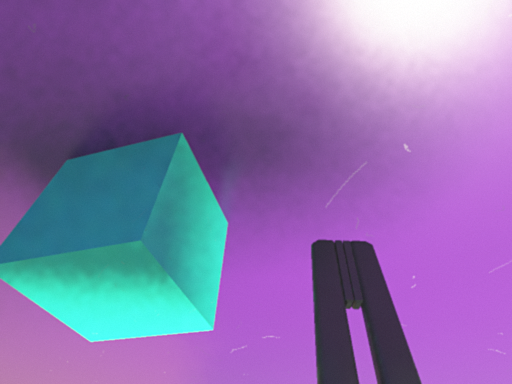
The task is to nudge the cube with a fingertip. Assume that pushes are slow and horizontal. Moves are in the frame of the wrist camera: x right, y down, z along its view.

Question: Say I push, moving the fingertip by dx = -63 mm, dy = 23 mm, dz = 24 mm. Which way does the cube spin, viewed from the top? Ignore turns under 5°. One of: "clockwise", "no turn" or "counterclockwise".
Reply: clockwise

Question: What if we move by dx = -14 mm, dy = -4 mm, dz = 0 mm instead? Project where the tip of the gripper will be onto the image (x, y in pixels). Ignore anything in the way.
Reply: (293, 229)

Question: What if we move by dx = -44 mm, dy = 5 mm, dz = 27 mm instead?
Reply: (207, 245)

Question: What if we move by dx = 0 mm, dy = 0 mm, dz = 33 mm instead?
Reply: (319, 230)

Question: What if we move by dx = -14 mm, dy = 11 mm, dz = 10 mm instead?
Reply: (291, 272)

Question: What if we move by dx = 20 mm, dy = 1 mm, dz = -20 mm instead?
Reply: (447, 261)

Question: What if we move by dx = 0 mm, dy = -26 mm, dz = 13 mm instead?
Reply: (330, 160)

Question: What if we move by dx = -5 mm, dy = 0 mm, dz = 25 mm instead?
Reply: (310, 233)
